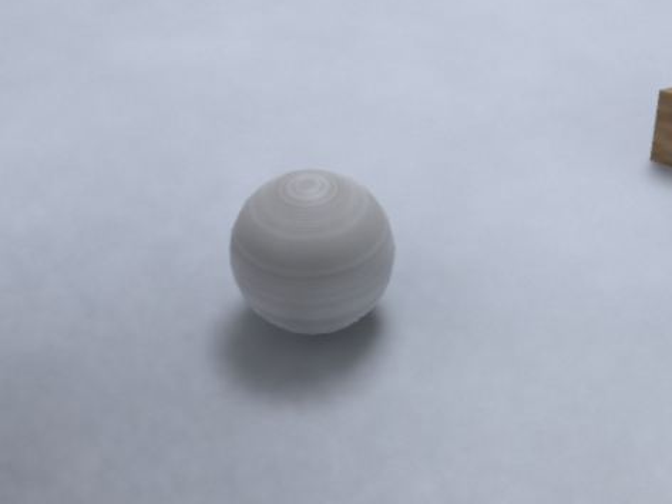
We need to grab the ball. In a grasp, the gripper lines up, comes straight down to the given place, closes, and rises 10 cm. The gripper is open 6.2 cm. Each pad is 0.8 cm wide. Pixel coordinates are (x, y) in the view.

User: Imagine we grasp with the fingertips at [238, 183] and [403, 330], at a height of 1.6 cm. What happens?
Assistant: It's held firmly, and lifts cleanly.
